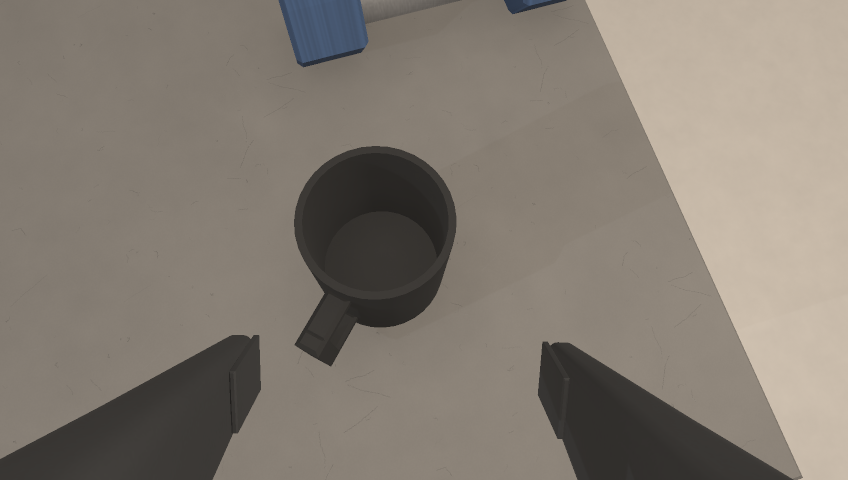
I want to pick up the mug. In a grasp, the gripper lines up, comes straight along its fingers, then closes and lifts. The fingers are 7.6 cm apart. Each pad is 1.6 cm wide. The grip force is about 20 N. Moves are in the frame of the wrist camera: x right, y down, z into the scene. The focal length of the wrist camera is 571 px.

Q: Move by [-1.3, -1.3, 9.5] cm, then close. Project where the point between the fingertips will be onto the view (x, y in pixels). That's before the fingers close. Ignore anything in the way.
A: [379, 287]

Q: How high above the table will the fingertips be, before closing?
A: 7.6 cm

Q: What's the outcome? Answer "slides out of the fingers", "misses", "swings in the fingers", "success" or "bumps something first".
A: slides out of the fingers

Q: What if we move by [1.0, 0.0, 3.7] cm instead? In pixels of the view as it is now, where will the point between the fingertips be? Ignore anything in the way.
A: [435, 341]

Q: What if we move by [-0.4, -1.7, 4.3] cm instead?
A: [393, 288]
